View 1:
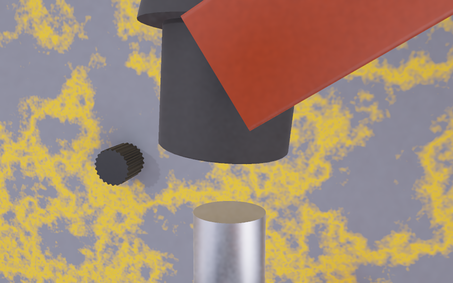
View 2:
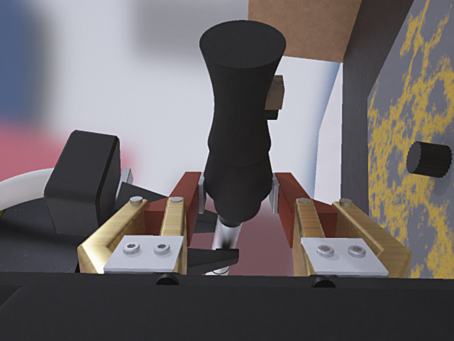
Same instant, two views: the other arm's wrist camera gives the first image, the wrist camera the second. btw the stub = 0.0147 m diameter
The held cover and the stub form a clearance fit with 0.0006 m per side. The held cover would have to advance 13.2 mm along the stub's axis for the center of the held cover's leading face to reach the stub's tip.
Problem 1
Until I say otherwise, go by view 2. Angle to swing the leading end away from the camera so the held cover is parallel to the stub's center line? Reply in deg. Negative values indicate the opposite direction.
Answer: -6

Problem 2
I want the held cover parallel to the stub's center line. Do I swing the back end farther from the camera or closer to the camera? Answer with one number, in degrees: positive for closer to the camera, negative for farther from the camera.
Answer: -6

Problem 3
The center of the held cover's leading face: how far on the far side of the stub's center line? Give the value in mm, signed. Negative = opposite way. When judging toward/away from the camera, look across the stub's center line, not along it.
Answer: 1.6

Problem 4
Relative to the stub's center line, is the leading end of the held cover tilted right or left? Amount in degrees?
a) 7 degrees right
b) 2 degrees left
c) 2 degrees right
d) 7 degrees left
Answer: a

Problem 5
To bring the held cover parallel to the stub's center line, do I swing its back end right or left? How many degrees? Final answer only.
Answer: 7 degrees right
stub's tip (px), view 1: [229, 210]
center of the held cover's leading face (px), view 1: [223, 145]
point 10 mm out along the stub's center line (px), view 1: [229, 162]
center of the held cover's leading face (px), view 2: [237, 201]
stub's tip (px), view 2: [230, 216]
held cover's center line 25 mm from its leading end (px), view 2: [238, 174]
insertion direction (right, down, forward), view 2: [-0.12, 0.67, 0.73]
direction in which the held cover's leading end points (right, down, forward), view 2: [0.02, 0.61, 0.79]
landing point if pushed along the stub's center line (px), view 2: [233, 215]
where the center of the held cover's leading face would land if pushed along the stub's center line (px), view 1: [223, 208]
